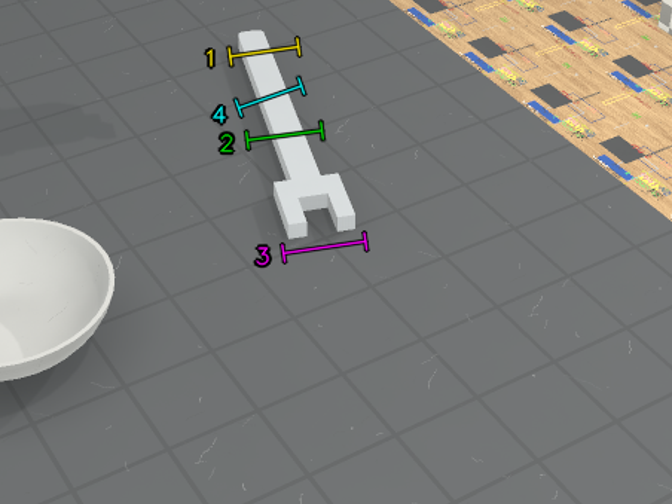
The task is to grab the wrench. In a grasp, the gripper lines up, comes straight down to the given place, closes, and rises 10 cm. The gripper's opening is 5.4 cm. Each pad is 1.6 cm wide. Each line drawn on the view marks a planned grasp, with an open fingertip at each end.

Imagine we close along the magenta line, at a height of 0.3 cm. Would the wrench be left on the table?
Yes
